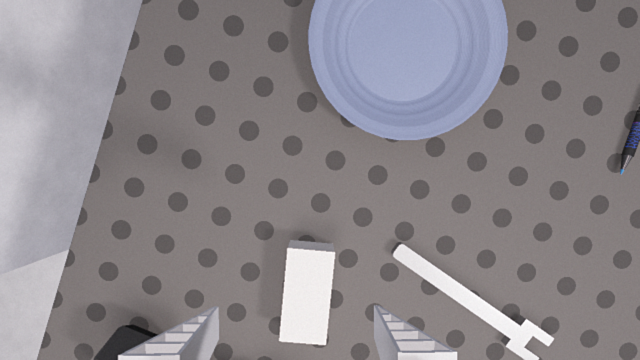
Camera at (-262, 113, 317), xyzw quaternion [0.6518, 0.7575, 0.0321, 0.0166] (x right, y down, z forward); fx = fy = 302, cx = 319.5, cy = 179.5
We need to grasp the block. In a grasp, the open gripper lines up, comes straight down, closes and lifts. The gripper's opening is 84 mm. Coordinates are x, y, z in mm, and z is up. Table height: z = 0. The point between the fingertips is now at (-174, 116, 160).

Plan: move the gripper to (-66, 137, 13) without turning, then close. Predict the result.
The fingers miss it, and close on air.
